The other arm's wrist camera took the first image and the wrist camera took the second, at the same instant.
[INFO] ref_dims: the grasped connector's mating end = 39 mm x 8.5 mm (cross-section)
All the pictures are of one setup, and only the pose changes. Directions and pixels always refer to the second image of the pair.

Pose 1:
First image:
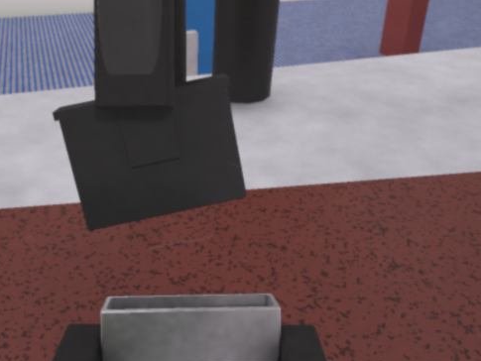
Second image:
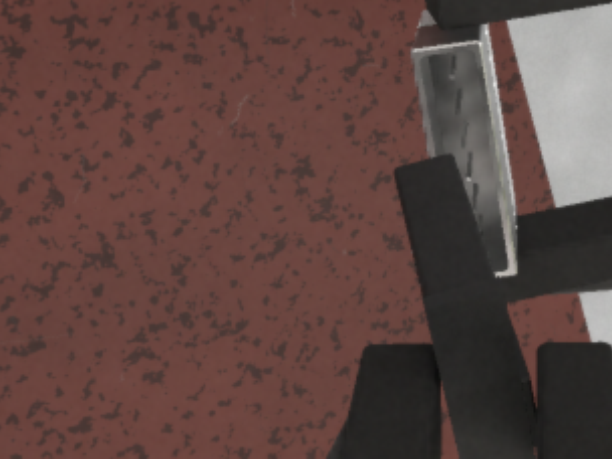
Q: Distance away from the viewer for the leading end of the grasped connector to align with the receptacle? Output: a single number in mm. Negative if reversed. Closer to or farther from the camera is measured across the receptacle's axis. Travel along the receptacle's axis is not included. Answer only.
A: -6
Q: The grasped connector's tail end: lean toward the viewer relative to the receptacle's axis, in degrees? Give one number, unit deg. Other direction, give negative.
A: -8
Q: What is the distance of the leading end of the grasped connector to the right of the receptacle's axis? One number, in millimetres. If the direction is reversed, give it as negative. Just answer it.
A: -1
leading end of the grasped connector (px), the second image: [446, 269]
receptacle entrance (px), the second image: [465, 166]
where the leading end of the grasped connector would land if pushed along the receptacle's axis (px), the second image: [454, 199]

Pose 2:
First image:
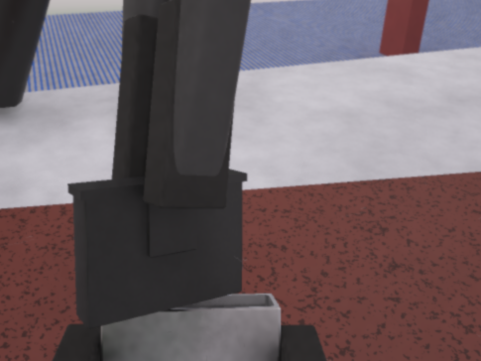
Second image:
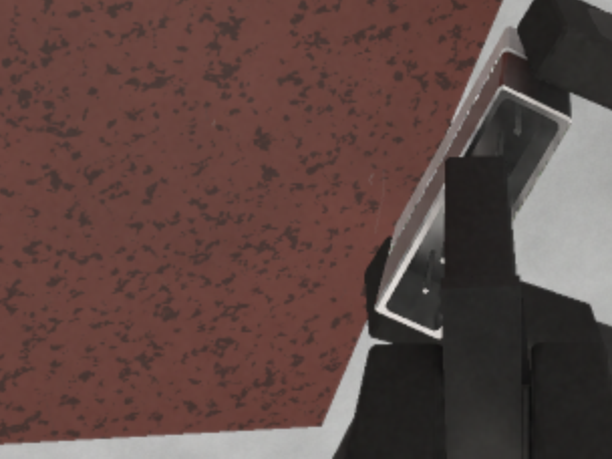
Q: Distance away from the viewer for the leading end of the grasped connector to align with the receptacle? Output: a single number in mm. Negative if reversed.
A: -8
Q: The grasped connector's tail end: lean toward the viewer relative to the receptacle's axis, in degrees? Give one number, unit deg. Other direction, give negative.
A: -2
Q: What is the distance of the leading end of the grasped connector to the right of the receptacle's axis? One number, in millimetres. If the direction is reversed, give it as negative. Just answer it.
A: +2
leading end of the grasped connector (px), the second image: [478, 271]
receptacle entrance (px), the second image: [469, 219]
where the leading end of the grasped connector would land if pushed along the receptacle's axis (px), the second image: [478, 266]

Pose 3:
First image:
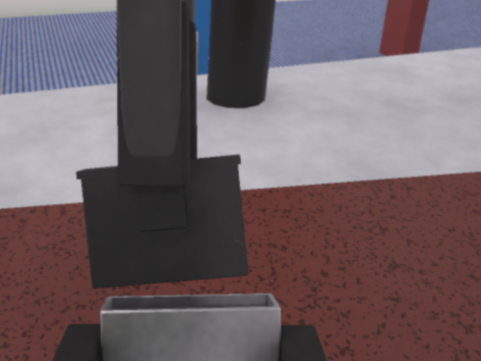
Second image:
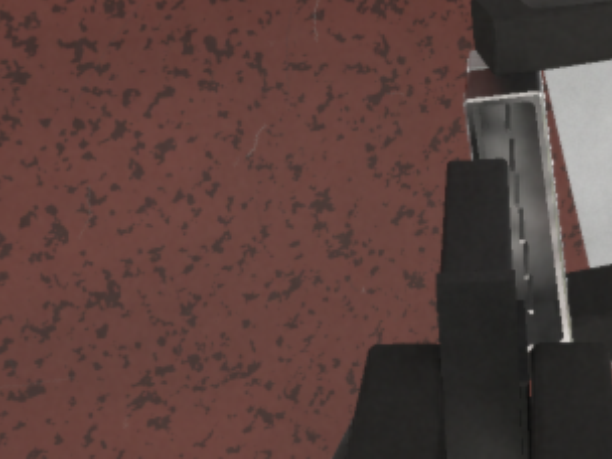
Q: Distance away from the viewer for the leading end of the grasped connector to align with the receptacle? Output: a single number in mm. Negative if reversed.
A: -6
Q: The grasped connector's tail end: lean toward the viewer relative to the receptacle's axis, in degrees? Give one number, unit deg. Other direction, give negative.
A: -5
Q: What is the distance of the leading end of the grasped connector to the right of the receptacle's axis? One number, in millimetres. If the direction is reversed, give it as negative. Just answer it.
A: -5
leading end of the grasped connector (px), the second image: [482, 276]
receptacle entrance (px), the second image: [519, 228]
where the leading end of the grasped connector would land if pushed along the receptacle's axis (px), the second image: [483, 261]

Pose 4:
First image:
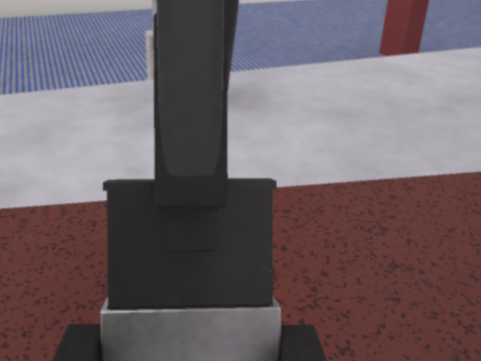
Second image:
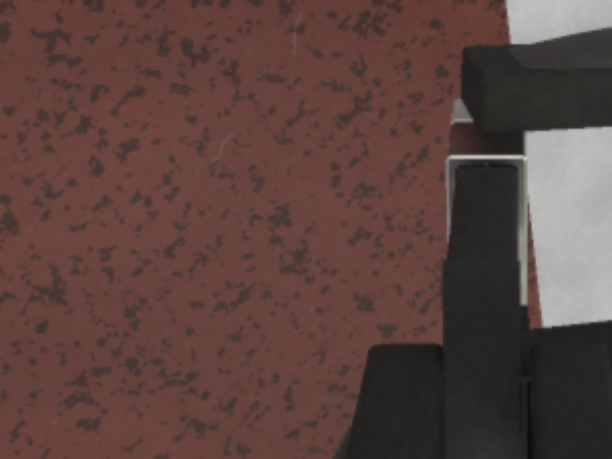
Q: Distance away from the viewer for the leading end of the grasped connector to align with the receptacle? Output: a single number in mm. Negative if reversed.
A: 0
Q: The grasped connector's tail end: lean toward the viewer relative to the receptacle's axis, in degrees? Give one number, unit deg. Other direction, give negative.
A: 0
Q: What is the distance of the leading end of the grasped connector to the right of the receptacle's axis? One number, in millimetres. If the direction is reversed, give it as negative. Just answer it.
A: 0
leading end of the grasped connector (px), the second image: [487, 290]
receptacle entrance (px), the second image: [487, 289]
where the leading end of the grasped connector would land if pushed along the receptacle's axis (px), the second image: [487, 289]
